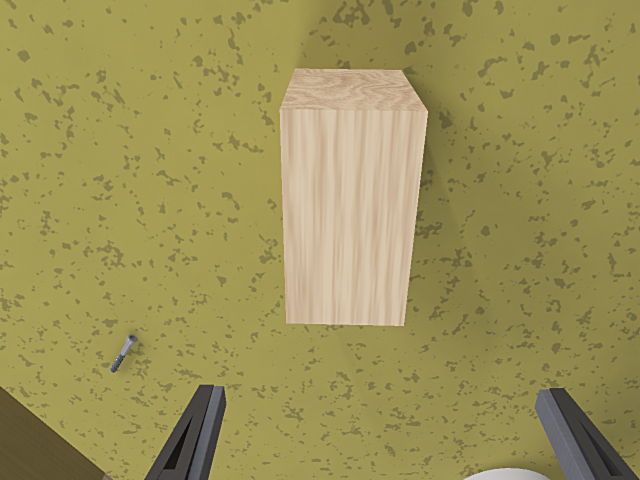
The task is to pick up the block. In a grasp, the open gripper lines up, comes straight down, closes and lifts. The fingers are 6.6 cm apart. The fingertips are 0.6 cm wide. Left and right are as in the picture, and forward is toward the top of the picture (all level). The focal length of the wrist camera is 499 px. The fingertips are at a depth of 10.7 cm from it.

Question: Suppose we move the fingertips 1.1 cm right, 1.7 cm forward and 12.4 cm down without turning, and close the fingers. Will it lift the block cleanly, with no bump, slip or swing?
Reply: No.

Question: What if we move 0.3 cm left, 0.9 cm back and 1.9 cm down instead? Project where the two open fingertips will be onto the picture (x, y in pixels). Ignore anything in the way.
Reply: [232, 363] and [489, 365]

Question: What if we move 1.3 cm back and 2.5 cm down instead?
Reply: [247, 358] and [492, 361]
